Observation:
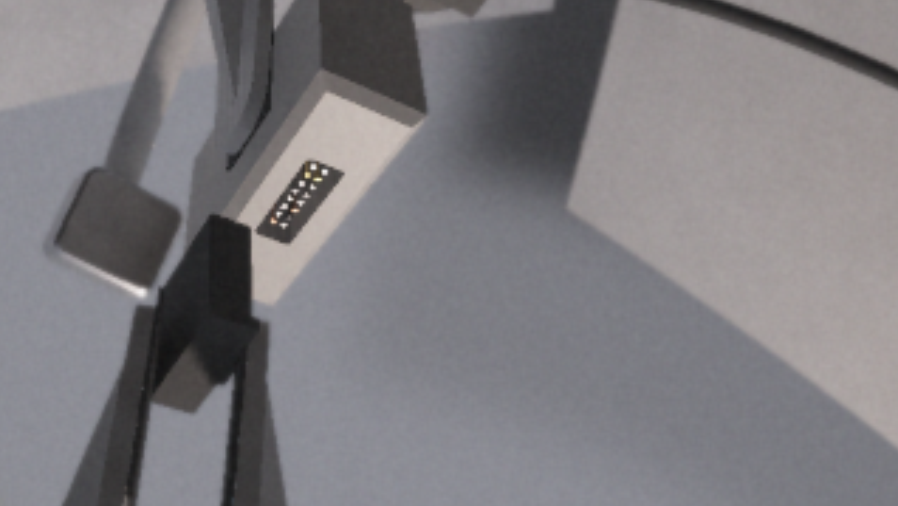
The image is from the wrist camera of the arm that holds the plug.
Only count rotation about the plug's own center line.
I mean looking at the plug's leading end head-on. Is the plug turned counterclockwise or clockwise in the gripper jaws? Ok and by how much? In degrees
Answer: 20° counterclockwise
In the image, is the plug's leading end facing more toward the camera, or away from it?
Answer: Away
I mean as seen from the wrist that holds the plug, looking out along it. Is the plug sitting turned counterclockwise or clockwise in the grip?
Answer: Clockwise
